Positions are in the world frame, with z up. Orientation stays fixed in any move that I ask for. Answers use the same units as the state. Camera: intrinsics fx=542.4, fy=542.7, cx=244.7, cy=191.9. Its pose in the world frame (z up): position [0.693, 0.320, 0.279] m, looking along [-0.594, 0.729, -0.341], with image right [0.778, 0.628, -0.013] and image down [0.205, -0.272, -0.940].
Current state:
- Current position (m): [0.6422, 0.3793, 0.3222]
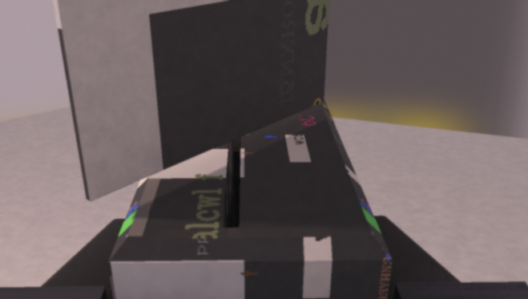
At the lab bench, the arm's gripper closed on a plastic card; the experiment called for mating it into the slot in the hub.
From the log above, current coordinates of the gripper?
[0.6422, 0.3793, 0.3222]
